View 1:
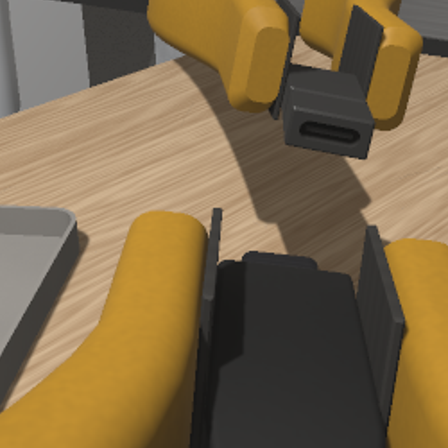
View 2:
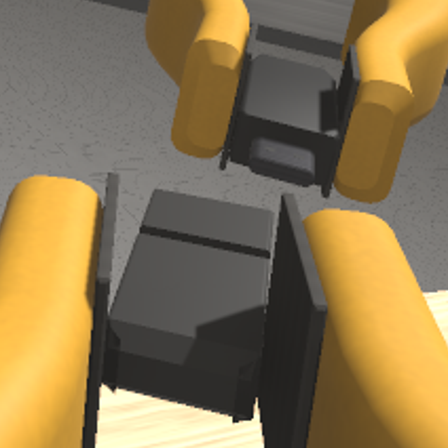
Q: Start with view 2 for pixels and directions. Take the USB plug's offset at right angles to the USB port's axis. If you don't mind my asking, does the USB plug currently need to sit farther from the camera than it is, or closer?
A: closer
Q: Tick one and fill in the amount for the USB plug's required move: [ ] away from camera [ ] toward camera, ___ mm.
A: Toward camera, 5.8 mm
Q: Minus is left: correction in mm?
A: -6.8 mm
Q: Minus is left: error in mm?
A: 6.8 mm
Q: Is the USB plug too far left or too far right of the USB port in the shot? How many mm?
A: Right, 6.8 mm
